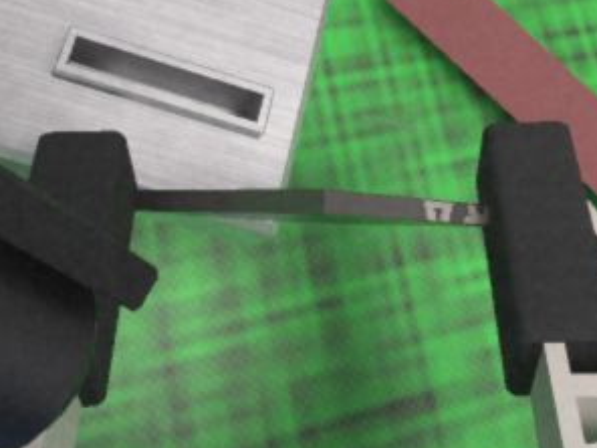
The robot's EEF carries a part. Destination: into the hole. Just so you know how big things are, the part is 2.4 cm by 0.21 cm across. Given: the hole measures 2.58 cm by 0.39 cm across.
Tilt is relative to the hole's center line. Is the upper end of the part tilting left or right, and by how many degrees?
Right, 26 degrees
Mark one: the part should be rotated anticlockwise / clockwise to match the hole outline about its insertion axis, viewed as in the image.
clockwise
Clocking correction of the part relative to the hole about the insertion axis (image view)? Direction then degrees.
CW 13 deg
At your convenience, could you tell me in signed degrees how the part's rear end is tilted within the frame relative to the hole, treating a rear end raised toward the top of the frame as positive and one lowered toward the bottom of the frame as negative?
-6°
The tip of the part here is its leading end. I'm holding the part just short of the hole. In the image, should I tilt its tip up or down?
Down
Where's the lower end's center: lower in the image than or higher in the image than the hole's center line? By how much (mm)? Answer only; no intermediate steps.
17 mm lower
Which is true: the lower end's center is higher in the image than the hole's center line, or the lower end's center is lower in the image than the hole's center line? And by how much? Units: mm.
17 mm lower
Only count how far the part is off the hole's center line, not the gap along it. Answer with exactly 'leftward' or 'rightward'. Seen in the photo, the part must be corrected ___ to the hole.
leftward
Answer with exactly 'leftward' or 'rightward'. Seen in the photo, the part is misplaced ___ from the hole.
rightward
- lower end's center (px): [211, 207]
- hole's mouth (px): [167, 79]
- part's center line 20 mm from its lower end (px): [330, 208]
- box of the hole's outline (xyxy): [65, 35, 264, 123]
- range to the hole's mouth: 13.1 cm
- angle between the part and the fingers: 67°
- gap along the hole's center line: 8 mm
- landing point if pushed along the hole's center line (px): [197, 216]
